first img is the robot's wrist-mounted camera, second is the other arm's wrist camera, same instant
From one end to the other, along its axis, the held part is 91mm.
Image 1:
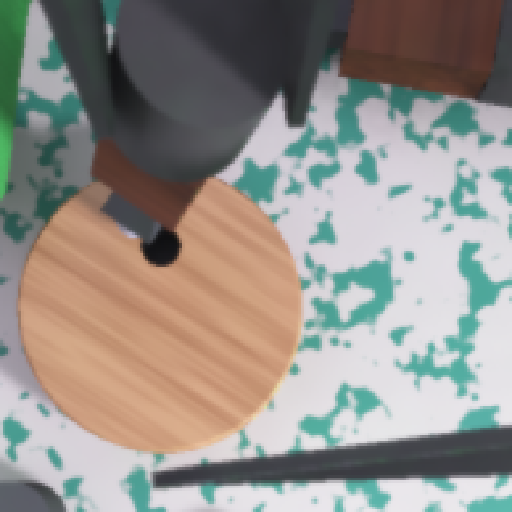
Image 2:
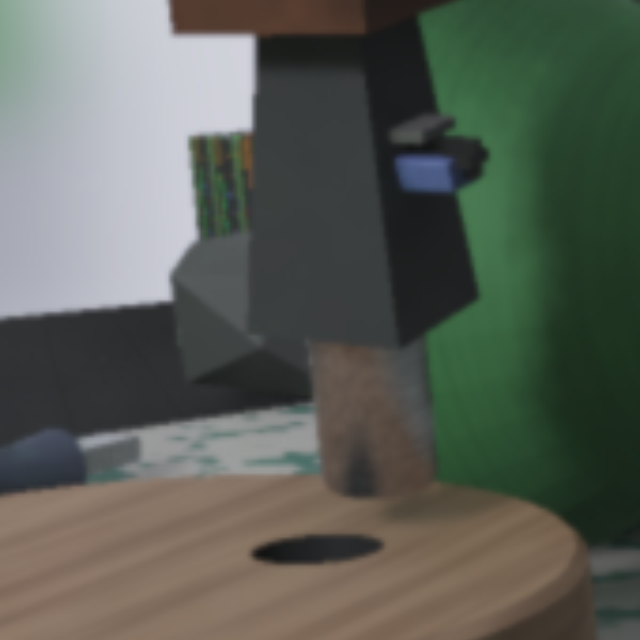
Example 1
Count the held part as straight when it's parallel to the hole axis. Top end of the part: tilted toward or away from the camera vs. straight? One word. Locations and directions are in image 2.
toward
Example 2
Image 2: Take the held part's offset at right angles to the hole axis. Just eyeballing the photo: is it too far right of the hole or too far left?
It's too far right.
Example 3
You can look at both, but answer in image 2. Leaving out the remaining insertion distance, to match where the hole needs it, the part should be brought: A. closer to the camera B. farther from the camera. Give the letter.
A
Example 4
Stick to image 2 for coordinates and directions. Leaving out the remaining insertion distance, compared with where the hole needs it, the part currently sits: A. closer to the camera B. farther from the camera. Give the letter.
B
